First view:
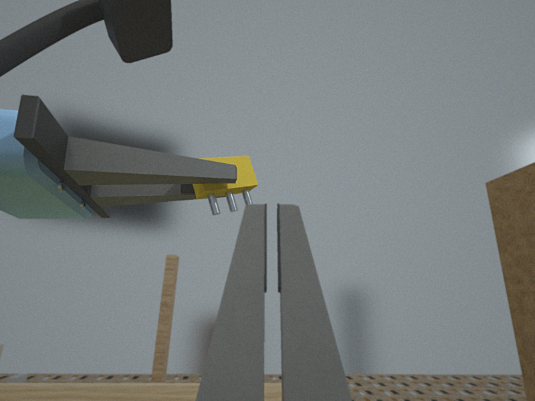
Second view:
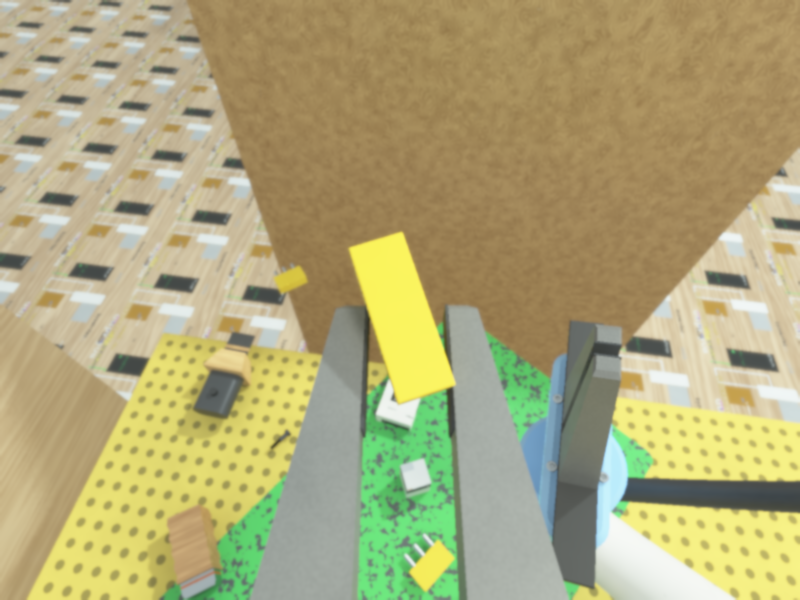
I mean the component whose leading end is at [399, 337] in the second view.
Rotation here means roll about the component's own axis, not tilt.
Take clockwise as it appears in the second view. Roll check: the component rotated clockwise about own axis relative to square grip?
No
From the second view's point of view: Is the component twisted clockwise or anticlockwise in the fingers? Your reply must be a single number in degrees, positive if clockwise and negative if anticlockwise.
-18
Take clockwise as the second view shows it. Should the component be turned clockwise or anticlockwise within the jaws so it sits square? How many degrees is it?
18° clockwise
